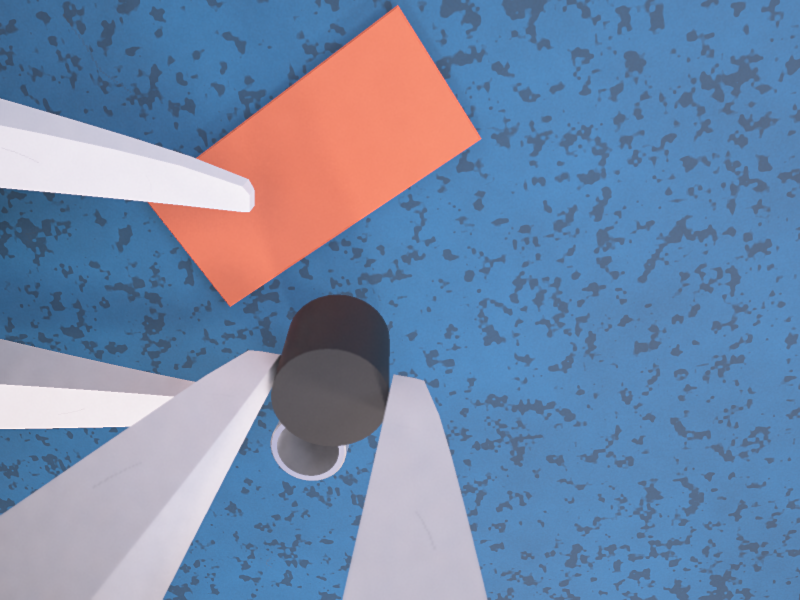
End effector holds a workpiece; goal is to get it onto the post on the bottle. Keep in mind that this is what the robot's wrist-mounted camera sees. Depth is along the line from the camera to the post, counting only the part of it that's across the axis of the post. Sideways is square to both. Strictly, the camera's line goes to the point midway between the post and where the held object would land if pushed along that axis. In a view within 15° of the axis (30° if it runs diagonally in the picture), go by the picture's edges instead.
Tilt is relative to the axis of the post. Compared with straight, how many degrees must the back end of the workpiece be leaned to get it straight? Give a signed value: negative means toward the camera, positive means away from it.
-5°

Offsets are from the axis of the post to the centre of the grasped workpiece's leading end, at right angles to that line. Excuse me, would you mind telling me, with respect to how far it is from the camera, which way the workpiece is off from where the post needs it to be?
Too near the camera

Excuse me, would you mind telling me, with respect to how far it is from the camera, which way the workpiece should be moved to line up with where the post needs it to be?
Farther from the camera

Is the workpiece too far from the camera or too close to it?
Too close to the camera, by 34 mm.

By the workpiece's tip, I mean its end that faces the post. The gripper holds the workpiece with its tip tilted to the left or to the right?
The tip is tilted to the left.
